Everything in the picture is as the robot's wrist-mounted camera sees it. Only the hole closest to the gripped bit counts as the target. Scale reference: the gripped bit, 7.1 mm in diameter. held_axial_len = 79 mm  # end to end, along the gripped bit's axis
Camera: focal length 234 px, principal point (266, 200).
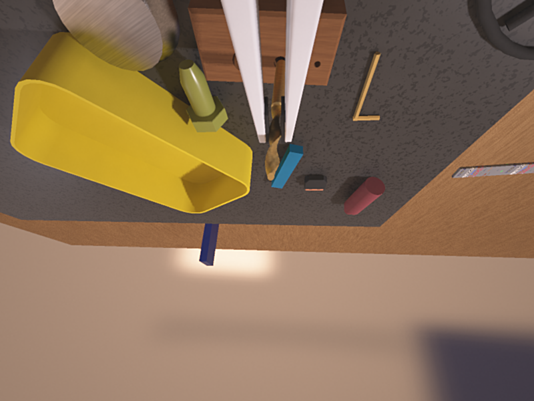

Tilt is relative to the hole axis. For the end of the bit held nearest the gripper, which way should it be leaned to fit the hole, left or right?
right
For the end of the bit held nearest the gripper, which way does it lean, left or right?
left
